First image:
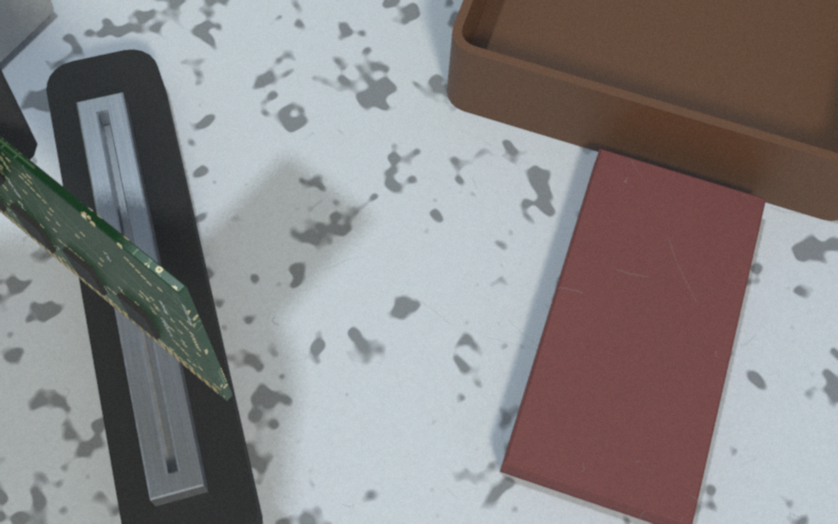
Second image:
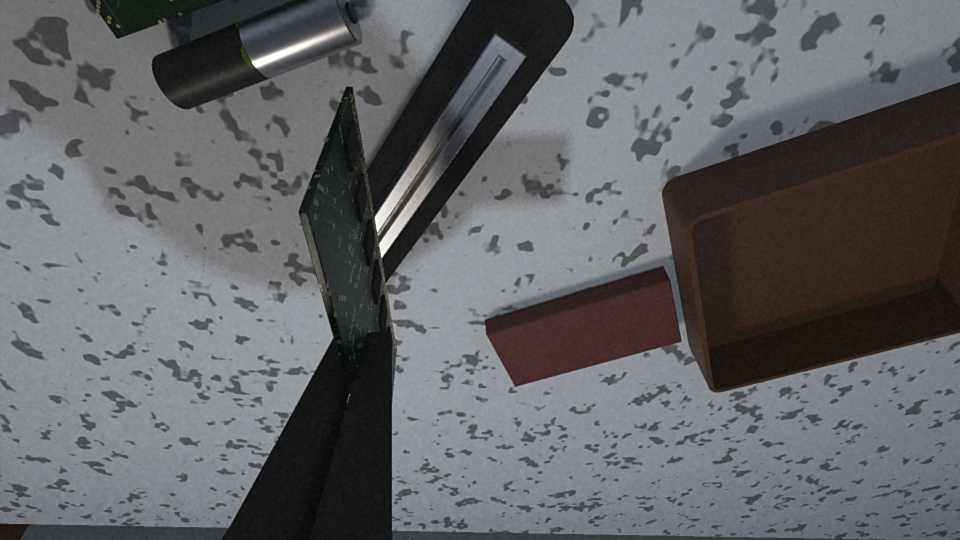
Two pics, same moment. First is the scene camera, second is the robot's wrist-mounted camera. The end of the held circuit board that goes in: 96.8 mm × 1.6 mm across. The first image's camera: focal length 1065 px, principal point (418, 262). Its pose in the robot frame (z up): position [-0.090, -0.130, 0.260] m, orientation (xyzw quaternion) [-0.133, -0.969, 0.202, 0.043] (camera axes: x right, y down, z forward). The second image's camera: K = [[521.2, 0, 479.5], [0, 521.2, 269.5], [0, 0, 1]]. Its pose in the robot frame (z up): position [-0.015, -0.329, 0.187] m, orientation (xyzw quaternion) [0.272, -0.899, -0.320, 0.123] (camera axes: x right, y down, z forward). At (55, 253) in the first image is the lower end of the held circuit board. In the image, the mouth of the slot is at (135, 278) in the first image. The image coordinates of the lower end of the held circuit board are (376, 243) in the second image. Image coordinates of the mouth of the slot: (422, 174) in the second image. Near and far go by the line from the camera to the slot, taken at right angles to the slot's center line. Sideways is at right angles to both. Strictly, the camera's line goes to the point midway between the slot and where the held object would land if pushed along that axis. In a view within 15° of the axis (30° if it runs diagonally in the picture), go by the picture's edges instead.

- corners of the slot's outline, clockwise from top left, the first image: (99, 118), (107, 117), (176, 462), (166, 465)
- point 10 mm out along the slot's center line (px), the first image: (125, 262)
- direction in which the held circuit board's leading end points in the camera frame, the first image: [-0.04, 0.41, 0.91]
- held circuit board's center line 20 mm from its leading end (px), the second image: (369, 287)
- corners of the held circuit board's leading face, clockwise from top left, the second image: (347, 96), (354, 96), (396, 344), (391, 344)
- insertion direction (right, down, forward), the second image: [-0.05, -0.64, 0.77]
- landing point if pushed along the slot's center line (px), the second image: (387, 178)
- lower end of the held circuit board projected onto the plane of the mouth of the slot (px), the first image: (101, 320)
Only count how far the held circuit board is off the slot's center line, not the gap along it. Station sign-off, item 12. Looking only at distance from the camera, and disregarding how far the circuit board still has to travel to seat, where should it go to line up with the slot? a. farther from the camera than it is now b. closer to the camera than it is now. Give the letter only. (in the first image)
a
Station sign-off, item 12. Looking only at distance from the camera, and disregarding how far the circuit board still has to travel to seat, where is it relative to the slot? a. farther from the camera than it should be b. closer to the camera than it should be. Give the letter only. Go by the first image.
b
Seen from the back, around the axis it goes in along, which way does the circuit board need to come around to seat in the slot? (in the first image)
Clockwise
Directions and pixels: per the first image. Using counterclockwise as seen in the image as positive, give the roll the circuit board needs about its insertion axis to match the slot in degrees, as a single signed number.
-35
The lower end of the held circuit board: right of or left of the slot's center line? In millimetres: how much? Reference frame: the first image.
11.7 mm left
